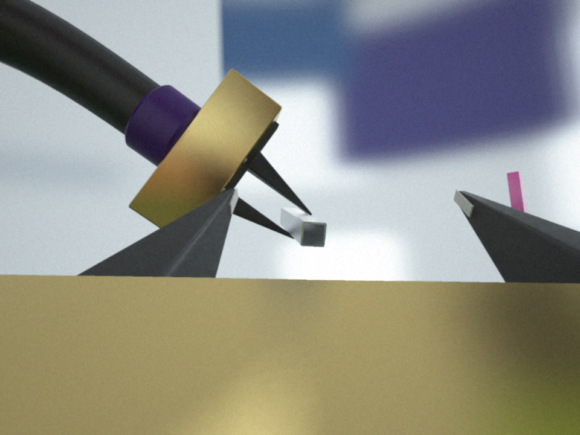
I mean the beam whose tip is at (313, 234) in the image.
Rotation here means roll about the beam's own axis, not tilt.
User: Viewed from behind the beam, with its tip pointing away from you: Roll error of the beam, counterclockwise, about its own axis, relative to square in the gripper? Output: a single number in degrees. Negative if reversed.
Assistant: -31.6
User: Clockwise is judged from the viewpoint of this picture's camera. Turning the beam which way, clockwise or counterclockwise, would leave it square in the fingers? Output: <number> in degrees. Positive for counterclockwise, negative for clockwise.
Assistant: -31.6
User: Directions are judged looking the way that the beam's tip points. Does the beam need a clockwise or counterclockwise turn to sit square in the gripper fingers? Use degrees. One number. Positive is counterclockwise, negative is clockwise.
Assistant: 31.6
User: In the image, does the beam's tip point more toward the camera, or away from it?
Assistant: Toward
